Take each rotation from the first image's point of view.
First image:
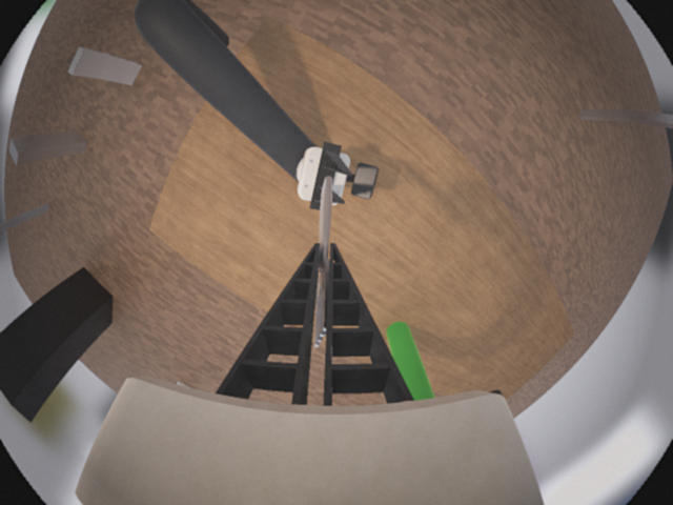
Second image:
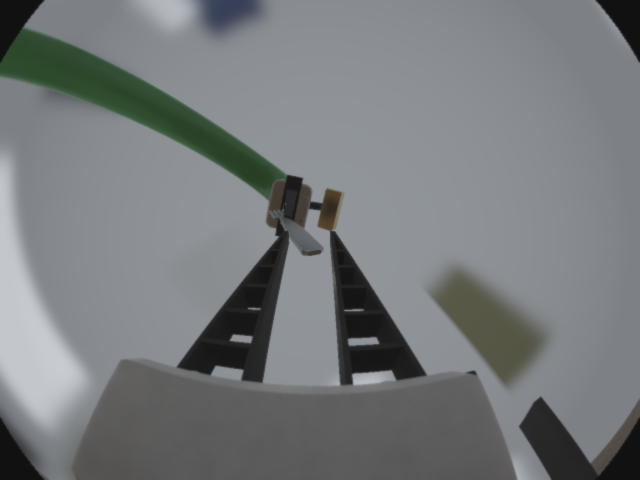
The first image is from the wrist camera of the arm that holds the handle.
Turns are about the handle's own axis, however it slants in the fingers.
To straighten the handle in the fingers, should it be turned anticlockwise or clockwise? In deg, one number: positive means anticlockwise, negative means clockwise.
15.7
